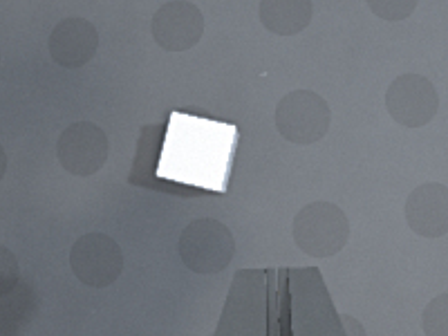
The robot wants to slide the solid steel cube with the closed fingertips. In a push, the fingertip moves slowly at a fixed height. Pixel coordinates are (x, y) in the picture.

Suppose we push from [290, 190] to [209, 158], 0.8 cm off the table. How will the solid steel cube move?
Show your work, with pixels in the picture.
In the picture, it goes mostly left.
The center of mass is at [199, 154].
The push's line passes through the center of mass.
Pushing left, through the center of mass, slides it with almost no turn.
Answer: It slides along with almost no turn.
